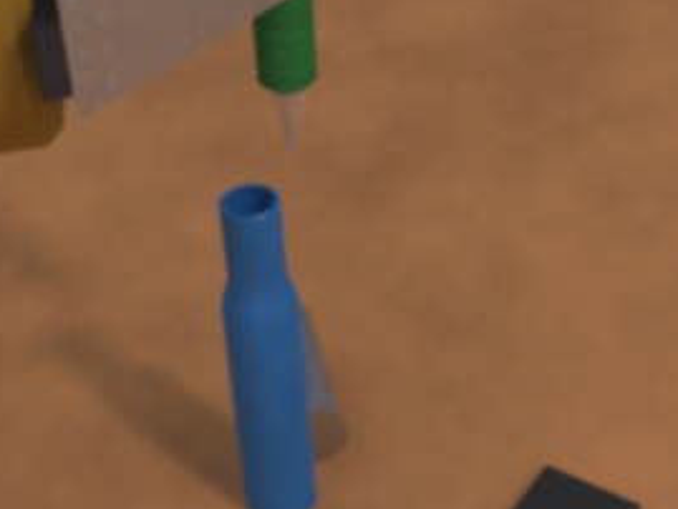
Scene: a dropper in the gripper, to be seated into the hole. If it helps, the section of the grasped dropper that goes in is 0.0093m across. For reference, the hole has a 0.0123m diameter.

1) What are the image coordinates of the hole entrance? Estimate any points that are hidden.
(249, 200)
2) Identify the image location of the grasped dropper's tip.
(292, 146)
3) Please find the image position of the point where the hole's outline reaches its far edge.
(248, 186)
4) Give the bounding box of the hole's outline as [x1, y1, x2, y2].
[224, 186, 274, 215]
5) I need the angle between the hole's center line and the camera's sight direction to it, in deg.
56
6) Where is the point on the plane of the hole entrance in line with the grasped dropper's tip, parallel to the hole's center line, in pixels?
(295, 183)
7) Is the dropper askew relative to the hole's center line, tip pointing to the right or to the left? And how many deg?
1° left
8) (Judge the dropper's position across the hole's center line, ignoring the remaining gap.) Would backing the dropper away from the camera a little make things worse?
Yes
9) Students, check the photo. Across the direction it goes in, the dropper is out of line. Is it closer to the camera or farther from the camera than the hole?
Farther
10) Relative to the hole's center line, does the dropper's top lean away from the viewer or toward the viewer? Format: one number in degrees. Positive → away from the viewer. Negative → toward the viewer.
-5
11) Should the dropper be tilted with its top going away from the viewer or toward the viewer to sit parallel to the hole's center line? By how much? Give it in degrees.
5° away
